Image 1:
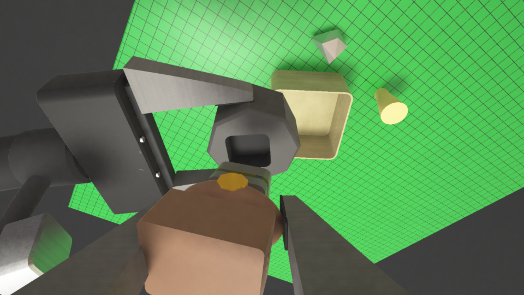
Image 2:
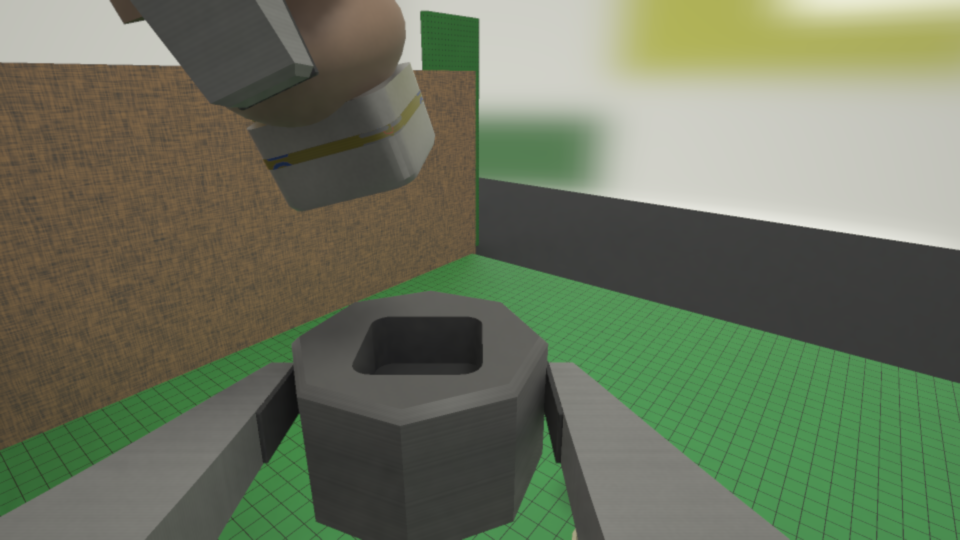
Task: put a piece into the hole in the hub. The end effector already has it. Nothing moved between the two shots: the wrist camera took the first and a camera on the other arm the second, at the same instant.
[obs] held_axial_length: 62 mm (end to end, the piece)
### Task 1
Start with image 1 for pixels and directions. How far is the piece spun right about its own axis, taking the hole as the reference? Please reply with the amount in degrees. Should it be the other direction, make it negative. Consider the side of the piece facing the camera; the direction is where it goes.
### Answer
+8

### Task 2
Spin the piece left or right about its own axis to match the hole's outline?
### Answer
left

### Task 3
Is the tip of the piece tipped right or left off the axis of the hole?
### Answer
right

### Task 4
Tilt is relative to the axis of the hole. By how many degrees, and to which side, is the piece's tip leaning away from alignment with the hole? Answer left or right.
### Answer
14 degrees, right

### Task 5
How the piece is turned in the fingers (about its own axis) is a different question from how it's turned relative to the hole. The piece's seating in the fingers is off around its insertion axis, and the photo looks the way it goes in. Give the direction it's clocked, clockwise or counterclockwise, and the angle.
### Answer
clockwise, 6°

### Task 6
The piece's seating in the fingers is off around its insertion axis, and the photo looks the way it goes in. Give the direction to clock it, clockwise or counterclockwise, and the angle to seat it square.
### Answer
counterclockwise, 6°

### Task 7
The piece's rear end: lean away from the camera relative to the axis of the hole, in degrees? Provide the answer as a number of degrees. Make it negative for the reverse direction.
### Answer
-15

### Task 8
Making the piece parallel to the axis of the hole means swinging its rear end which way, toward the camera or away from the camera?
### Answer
away

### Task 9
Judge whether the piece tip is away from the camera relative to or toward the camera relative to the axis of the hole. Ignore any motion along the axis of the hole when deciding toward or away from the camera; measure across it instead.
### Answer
toward
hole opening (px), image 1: (248, 152)
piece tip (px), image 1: (244, 186)
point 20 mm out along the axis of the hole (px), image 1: (247, 171)
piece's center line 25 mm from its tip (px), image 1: (230, 213)
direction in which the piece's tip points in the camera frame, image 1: [0.22, -0.39, 0.89]
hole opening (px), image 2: (422, 342)
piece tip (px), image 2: (368, 173)
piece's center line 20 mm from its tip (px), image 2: (330, 86)
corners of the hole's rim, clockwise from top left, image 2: (374, 316), (482, 316), (483, 374), (347, 374)
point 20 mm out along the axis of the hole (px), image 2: (419, 269)
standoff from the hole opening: 43.3 mm
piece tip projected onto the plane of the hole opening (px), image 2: (381, 341)
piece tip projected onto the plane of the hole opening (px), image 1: (247, 140)

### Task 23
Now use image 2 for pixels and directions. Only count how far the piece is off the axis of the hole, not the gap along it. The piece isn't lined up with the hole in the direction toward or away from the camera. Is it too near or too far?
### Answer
Too far

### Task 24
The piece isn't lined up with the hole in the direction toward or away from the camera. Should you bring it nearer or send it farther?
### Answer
Nearer

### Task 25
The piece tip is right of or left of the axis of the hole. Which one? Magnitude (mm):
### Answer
left, 10.5 mm

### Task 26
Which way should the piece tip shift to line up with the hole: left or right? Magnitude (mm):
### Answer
right, 10.5 mm
